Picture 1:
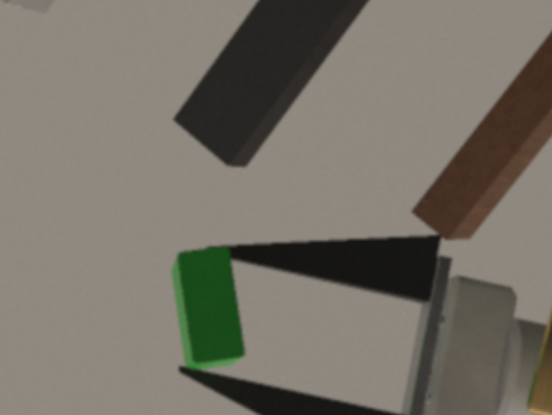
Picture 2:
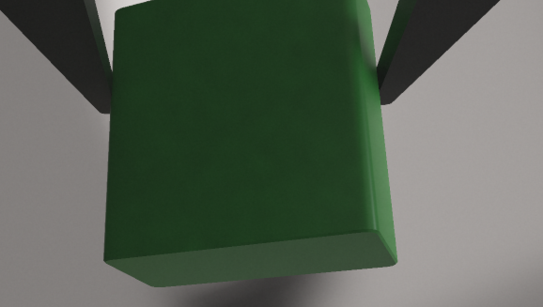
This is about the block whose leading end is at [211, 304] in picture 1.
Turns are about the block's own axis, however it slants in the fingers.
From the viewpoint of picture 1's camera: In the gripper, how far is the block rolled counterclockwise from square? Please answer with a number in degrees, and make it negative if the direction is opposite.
20
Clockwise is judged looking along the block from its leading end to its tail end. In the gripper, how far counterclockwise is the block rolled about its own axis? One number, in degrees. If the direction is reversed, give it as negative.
20
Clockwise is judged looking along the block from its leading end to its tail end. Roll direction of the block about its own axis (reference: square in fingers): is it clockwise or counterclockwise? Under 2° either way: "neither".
counterclockwise
